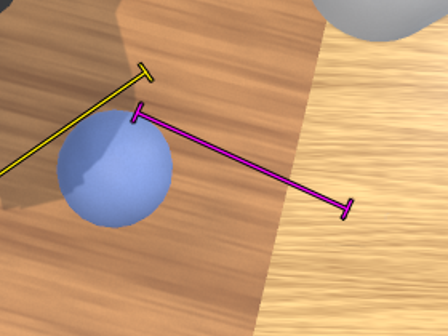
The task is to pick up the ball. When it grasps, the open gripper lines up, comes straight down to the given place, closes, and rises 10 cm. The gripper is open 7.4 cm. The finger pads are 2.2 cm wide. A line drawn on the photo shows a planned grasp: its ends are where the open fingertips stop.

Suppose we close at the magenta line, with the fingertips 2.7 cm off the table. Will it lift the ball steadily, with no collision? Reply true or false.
false
